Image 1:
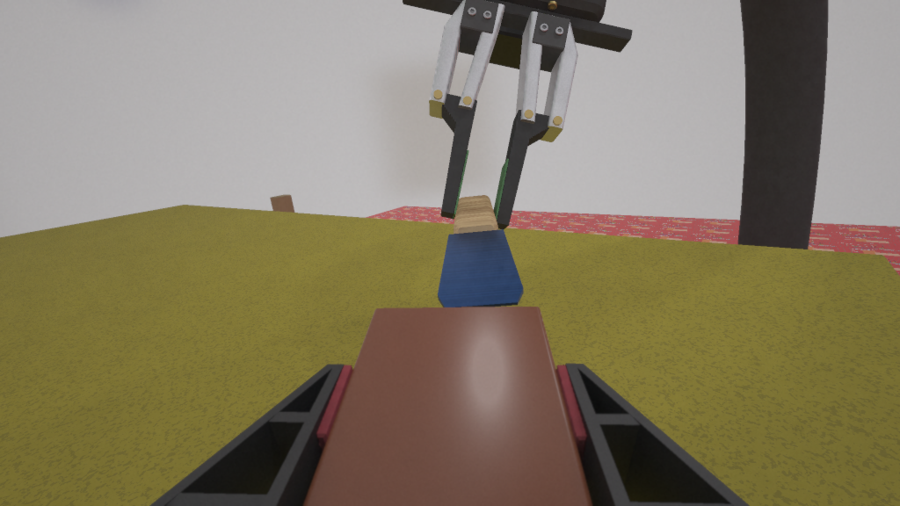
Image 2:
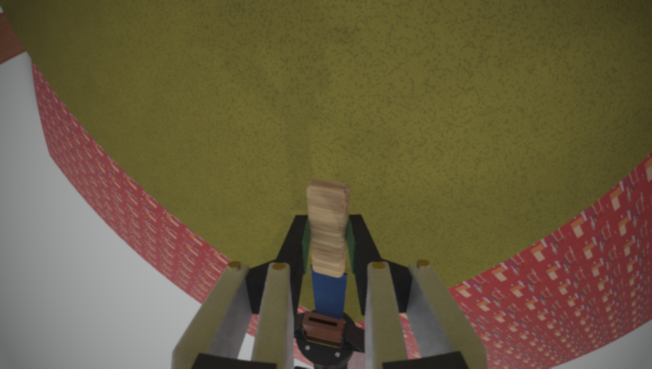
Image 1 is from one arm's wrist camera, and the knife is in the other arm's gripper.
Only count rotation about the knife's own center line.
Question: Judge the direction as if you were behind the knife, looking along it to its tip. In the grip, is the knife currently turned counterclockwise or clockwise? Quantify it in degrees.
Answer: Clockwise, 18°
